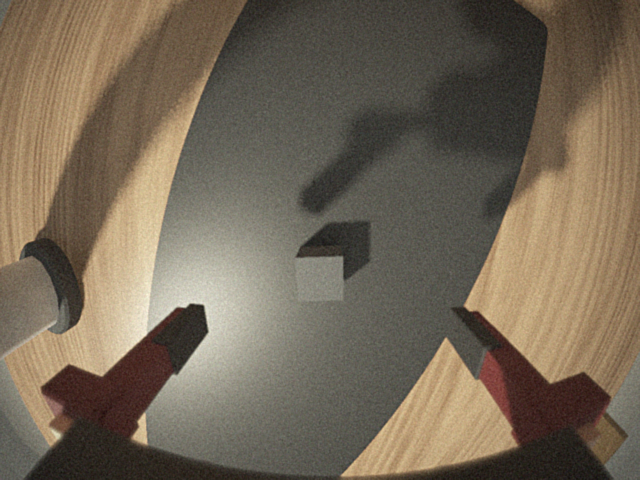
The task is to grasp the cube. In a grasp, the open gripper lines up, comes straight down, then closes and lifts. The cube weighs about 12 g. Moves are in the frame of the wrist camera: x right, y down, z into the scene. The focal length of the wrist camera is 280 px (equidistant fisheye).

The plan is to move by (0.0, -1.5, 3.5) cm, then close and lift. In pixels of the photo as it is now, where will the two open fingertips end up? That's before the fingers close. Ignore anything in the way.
(232, 272) and (419, 275)

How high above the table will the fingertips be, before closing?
2.6 cm

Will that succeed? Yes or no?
No

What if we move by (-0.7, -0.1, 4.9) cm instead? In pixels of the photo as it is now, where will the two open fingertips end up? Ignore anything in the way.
(228, 293) and (398, 296)

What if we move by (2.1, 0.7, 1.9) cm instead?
(267, 323) and (467, 320)

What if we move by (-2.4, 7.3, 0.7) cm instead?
(187, 437) and (373, 454)
